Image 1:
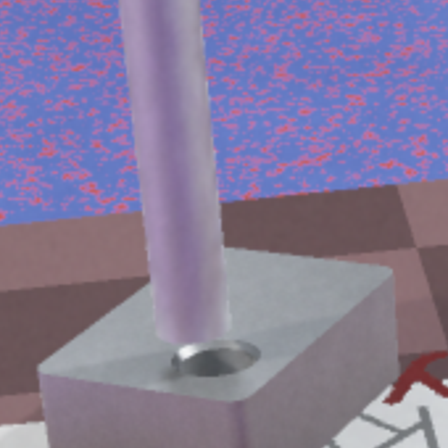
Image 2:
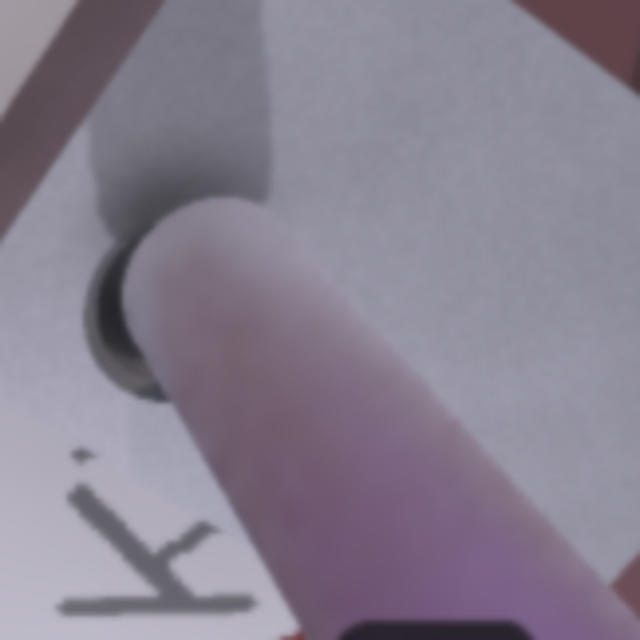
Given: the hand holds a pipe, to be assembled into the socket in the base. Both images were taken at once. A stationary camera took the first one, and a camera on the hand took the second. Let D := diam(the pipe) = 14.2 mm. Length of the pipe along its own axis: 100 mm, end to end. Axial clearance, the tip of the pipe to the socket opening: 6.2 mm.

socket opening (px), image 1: (216, 357)
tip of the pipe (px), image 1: (193, 329)
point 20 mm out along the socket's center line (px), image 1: (206, 258)
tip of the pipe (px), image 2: (210, 286)
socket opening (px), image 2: (185, 306)
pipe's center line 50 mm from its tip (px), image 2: (407, 560)
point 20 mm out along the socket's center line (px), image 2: (243, 393)
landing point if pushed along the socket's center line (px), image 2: (193, 262)
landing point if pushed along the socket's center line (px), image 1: (196, 359)
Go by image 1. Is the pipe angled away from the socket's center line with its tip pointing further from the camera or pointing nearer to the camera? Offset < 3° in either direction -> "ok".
ok
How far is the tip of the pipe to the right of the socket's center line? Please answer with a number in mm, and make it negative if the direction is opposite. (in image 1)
-3.7
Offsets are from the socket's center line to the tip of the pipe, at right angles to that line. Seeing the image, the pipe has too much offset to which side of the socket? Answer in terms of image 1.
The left
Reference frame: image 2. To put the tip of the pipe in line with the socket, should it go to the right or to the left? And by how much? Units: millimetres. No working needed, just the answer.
left, 0.2 mm
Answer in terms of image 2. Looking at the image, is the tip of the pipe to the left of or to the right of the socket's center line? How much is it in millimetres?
right, 0.2 mm
